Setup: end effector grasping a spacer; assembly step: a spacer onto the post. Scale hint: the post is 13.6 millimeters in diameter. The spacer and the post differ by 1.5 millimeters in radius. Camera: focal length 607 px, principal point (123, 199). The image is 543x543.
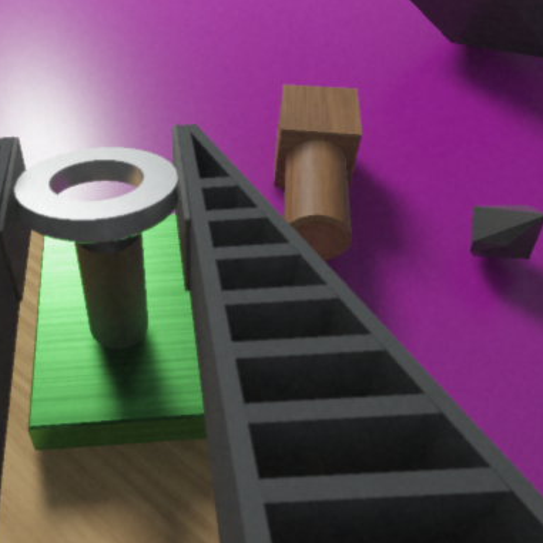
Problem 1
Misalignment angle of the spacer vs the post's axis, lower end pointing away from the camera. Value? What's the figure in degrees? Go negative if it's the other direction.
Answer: -15
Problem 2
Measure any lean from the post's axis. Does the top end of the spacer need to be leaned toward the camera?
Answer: Yes
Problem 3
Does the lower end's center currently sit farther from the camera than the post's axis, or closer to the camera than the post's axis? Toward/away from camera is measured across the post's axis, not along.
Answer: closer
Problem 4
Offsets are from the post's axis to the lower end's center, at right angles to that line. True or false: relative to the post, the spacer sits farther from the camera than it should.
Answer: False
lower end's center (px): (98, 201)
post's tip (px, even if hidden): (106, 220)
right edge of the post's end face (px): (130, 216)
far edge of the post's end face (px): (103, 203)
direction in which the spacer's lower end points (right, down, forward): [0.07, 0.89, 0.46]
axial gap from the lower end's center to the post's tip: 9.5 mm
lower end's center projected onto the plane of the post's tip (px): (103, 239)
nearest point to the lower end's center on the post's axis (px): (101, 182)
